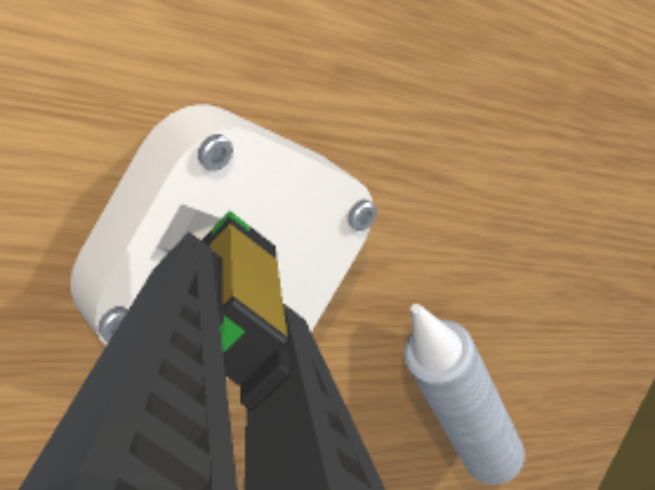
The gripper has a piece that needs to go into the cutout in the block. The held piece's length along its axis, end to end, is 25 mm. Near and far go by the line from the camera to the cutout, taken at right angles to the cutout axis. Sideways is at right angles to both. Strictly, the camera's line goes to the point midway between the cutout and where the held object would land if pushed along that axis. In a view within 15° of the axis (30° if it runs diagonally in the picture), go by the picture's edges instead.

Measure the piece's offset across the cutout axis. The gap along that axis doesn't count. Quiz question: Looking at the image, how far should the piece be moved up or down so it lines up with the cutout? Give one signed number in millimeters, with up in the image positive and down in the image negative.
-4.0 mm
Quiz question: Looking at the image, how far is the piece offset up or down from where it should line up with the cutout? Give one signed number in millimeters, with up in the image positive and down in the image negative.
+4.0 mm
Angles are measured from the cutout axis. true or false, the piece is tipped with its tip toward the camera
false
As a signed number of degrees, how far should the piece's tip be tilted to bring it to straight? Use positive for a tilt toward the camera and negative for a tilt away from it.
+24°
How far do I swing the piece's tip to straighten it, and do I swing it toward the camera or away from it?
24°, toward the camera
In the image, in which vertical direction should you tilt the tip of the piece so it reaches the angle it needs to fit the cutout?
Down
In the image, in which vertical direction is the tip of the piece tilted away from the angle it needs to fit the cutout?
Up
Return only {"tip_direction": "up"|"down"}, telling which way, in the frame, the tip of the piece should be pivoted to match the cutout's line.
{"tip_direction": "down"}
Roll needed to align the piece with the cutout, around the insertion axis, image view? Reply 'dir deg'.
ccw 7
